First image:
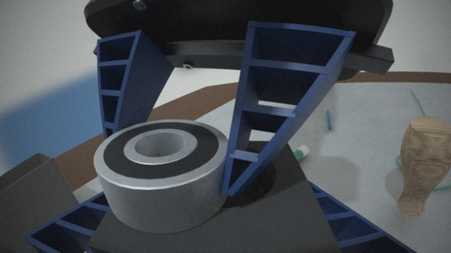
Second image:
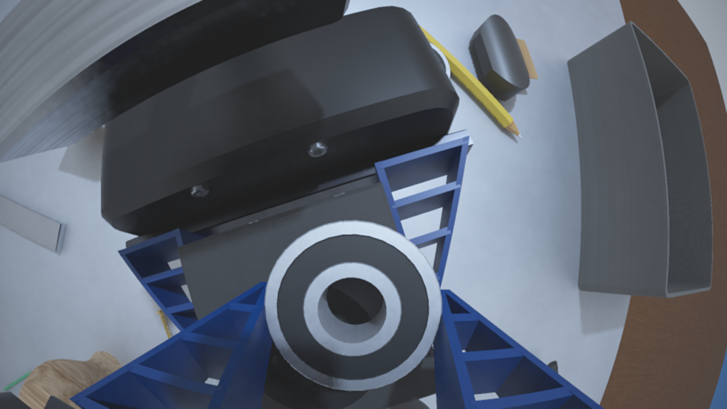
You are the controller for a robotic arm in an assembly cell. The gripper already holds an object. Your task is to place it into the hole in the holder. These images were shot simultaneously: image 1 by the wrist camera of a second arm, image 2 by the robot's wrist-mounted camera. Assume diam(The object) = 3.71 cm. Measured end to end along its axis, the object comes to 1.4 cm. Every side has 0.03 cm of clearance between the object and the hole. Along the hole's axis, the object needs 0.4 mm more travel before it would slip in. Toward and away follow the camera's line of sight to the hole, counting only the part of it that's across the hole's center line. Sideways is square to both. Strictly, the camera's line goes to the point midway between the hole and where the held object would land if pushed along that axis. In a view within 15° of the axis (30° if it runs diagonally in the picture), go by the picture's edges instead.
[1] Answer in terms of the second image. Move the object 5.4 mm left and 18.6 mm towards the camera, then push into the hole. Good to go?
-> Not yet. That move goes the wrong way. Shift the object 5.4 mm left and 18.6 mm away from the camera. Then guide it straight in.
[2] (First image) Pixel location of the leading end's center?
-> (166, 184)
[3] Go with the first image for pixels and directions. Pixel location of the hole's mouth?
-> (221, 168)
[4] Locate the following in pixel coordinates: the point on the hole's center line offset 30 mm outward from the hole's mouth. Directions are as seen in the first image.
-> (222, 78)
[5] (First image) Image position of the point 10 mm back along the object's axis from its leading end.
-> (162, 156)
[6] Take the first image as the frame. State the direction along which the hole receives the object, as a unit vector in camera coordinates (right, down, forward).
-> [-0.02, 0.92, 0.39]
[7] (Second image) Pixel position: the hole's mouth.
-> (308, 352)
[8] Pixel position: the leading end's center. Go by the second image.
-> (354, 297)
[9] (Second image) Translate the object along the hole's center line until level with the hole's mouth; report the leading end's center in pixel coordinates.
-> (355, 297)
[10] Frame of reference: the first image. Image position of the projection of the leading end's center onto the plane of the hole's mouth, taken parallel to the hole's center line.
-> (167, 185)
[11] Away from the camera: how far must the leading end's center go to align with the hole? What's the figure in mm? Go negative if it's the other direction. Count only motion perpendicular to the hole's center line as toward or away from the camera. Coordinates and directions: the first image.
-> 7.6
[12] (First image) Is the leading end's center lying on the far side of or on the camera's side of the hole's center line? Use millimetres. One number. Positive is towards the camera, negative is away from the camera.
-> 7.6
